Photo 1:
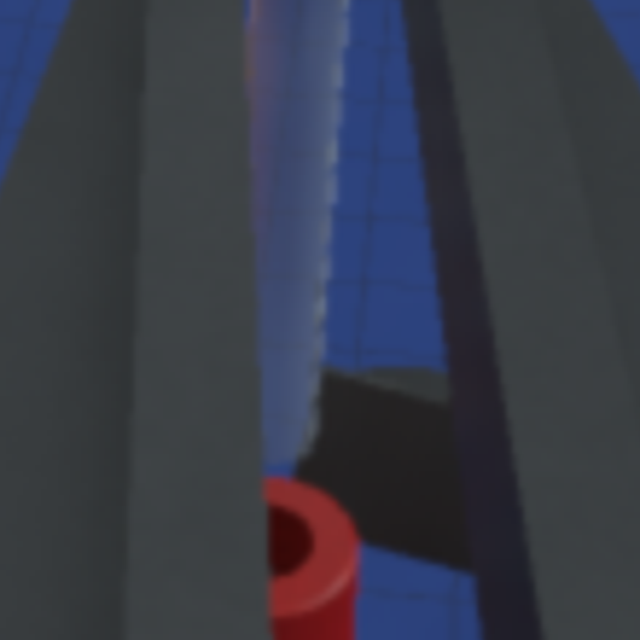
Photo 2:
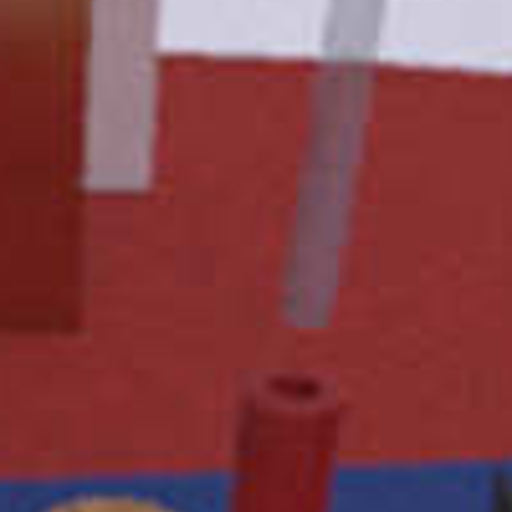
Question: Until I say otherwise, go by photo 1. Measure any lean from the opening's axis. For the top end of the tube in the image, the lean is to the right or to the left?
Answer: right
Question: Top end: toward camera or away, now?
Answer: away
